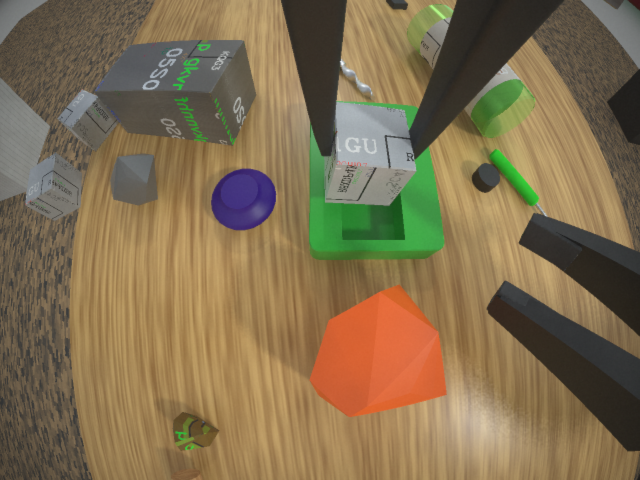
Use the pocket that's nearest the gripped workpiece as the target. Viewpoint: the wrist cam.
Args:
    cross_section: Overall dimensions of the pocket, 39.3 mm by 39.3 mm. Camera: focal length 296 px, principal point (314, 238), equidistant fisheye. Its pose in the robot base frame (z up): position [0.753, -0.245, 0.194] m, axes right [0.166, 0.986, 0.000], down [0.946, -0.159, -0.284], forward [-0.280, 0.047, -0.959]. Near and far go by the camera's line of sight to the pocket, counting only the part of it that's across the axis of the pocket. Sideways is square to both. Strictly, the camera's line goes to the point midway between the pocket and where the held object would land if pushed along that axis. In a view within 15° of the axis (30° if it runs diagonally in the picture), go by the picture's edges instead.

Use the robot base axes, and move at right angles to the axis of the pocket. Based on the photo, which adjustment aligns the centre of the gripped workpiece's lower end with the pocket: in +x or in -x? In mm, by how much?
+x, 18.6 mm
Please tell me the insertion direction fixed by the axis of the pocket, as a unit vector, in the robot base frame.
[0.00, 0.00, -1.00]
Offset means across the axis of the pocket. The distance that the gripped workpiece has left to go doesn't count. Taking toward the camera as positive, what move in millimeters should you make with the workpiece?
11.5 mm
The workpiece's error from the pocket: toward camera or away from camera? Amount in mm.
Away from camera, 11.5 mm.
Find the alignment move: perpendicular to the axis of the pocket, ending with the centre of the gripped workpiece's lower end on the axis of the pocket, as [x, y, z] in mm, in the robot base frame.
[18.6, 8.5, 0.0]
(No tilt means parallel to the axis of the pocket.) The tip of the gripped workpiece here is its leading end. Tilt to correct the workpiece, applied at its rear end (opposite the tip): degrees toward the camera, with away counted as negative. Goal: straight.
3°
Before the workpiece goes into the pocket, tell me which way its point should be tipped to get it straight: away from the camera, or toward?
Away
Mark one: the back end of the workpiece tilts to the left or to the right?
right
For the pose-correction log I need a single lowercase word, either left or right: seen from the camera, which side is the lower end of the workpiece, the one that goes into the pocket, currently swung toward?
left
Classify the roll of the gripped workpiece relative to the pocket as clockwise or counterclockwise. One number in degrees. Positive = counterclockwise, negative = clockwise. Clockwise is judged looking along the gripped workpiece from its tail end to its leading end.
0
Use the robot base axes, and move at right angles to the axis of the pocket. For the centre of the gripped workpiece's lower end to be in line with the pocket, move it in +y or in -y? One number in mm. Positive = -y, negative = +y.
-8.5
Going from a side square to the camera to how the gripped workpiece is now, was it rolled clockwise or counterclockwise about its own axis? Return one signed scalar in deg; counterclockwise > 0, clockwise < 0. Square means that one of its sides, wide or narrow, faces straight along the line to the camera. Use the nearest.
24
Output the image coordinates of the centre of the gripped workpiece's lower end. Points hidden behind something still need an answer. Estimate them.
(355, 175)
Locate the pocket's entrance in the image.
(372, 209)
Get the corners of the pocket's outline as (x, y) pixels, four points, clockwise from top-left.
(340, 181), (399, 182), (405, 240), (342, 240)
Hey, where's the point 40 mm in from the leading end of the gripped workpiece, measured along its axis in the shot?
(373, 136)
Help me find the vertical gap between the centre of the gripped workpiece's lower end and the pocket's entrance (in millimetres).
13.3 mm
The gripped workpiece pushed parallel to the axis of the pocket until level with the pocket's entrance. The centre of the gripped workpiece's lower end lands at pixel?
(353, 185)
